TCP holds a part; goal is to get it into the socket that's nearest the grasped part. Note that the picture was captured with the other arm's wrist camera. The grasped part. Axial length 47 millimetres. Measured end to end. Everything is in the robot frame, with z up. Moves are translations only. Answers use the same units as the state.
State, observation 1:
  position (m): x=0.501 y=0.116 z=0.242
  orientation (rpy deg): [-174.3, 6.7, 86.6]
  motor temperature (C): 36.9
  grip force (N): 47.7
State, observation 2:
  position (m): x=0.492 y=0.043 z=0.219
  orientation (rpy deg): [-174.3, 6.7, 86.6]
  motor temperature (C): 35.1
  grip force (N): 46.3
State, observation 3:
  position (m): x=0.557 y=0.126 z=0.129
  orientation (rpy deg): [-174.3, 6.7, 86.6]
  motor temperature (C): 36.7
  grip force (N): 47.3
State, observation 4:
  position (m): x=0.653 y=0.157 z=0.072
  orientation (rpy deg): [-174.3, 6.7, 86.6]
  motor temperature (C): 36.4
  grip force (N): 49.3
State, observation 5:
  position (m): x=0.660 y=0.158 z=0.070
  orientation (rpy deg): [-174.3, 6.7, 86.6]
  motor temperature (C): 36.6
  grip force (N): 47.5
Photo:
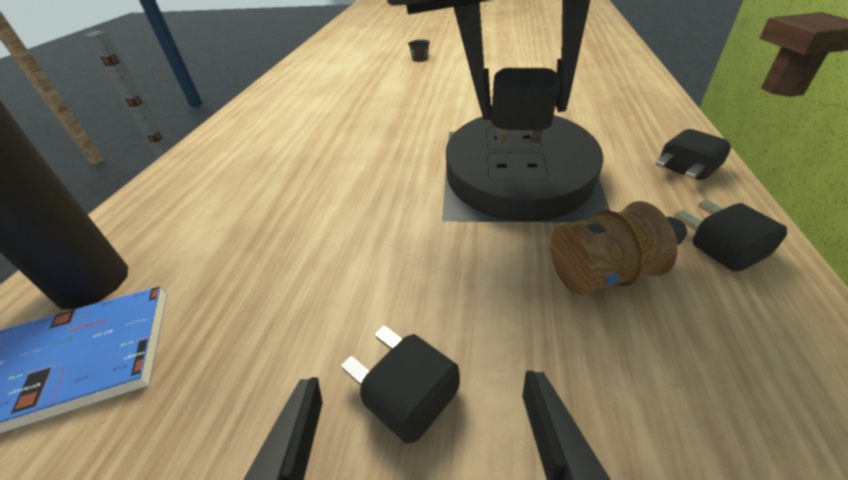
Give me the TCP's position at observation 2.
x=0.492 y=0.043 z=0.219
